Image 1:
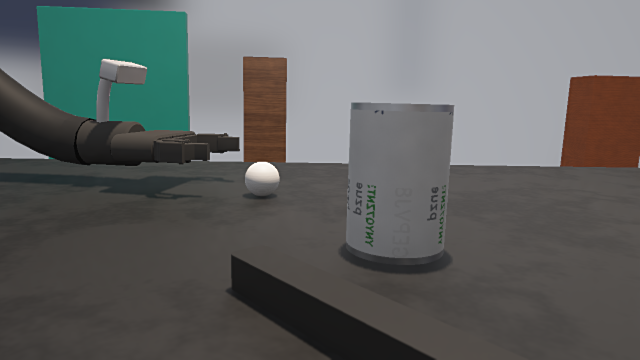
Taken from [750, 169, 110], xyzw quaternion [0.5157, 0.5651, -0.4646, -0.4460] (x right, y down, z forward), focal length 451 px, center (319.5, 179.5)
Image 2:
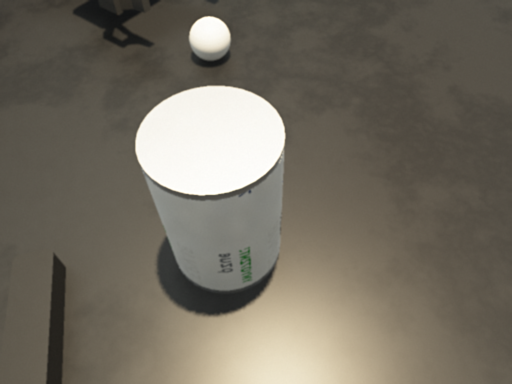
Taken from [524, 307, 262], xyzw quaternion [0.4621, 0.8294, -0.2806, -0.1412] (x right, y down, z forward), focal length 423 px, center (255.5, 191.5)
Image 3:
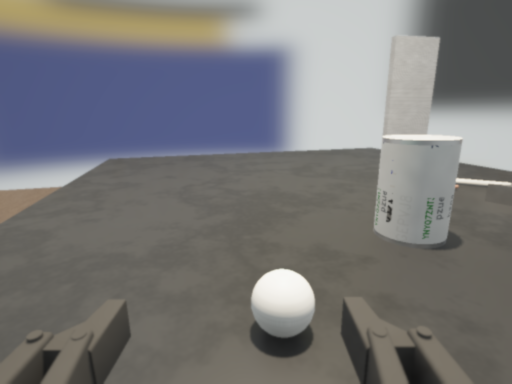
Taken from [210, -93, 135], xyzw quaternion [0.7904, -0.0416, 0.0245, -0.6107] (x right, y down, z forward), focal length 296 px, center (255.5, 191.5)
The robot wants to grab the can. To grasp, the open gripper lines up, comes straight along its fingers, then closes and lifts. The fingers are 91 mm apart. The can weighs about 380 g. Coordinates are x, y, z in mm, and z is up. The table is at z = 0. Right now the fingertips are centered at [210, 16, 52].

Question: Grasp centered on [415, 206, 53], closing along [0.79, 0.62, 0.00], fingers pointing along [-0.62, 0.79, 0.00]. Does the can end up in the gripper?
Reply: Yes
